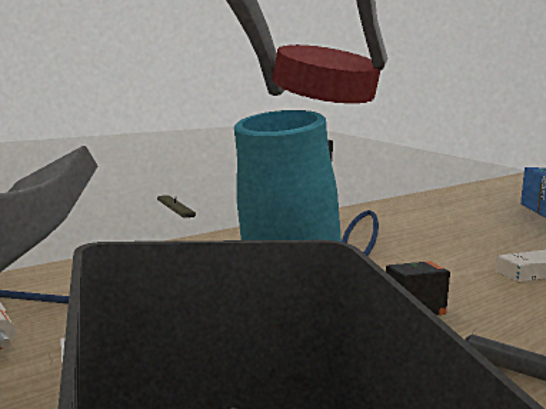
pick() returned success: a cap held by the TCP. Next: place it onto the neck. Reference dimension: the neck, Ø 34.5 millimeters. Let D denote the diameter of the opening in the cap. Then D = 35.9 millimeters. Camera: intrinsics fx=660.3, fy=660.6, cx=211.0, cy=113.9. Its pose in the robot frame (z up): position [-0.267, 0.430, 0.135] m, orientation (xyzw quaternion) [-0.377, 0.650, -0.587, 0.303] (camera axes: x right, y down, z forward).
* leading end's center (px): (323, 87)
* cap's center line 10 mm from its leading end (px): (327, 64)
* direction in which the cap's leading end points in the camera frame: [-0.14, 0.94, 0.30]
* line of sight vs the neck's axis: 75°
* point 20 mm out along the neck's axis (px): (274, 68)
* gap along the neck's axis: 5.6 mm
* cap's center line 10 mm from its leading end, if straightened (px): (321, 63)
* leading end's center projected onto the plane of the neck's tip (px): (324, 101)
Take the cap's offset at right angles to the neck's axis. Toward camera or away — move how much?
26.1 mm toward the camera.
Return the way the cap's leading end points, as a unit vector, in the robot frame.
[0.20, -0.02, -0.98]
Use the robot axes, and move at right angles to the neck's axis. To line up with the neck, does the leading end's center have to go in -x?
yes
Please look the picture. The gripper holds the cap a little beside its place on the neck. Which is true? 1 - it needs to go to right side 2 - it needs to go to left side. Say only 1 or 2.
2
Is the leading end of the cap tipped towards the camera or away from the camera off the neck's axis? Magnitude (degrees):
away, 3°
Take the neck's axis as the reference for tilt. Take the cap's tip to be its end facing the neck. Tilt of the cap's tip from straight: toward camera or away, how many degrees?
Away, 3°
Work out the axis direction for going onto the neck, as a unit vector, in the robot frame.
[0.00, -0.19, -0.98]
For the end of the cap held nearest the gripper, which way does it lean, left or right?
right
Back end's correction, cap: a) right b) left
b
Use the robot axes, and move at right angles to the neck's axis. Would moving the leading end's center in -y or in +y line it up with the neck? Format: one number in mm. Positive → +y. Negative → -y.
+29.8
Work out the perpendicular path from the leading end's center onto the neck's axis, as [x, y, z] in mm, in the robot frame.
[-9.0, 29.8, -5.9]
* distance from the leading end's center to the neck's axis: 31.7 mm
